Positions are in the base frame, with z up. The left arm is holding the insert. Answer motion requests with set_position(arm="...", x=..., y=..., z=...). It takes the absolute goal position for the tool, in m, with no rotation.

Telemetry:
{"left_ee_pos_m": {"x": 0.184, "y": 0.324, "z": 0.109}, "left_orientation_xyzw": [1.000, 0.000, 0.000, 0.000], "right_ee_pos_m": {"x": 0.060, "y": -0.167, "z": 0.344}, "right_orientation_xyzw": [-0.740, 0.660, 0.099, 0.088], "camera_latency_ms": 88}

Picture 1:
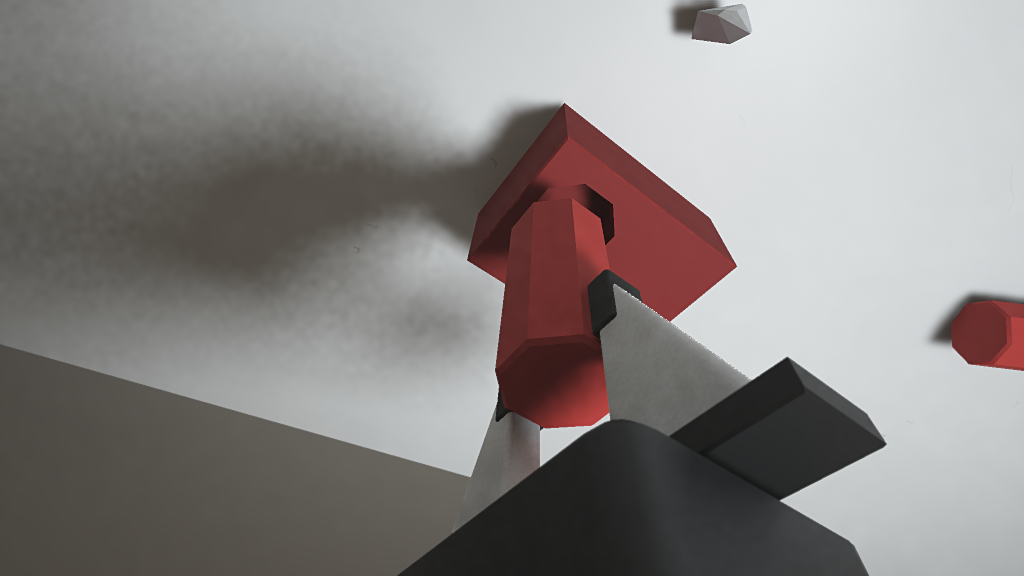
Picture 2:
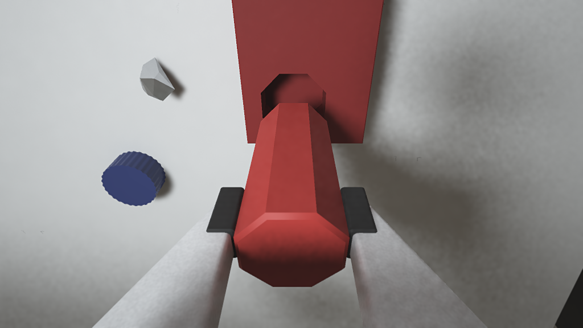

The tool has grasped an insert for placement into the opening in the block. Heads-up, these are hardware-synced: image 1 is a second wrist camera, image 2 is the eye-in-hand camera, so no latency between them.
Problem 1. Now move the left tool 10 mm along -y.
set_position(arm="left", x=0.184, y=0.314, z=0.109)
